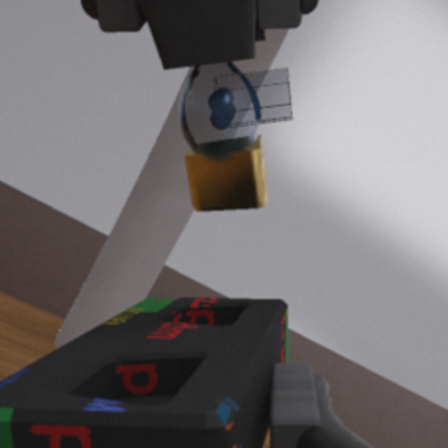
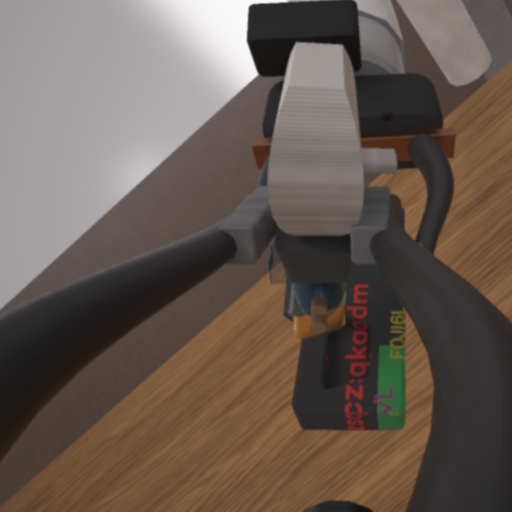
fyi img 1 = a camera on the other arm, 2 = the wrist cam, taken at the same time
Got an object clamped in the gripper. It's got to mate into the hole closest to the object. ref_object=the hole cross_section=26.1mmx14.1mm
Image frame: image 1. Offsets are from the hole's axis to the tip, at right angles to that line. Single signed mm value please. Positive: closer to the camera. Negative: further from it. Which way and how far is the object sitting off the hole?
3.0
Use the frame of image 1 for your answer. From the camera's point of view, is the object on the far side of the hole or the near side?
The near side
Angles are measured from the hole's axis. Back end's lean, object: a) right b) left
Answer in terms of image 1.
b
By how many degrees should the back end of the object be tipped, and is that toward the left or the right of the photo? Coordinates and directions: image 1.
7°, toward the right.
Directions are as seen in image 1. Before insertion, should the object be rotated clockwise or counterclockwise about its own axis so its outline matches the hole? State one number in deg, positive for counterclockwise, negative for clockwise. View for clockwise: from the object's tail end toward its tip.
-6
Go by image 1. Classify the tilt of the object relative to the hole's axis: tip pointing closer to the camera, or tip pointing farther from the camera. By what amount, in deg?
farther, 9°
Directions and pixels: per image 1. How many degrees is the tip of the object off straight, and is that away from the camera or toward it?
9°, away from the camera
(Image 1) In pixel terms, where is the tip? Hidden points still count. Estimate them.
(231, 199)
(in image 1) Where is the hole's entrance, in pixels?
(205, 312)
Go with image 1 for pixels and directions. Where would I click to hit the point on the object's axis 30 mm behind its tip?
(207, 21)
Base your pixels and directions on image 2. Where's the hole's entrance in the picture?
(348, 348)
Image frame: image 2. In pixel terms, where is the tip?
(320, 305)
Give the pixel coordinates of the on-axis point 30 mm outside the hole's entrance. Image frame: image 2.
(339, 296)
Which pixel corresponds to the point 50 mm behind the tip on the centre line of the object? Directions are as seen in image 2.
(319, 154)
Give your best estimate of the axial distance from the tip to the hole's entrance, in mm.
22.3 mm
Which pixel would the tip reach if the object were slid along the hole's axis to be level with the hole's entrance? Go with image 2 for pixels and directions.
(329, 343)
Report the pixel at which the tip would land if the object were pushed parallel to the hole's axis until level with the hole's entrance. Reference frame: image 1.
(234, 314)
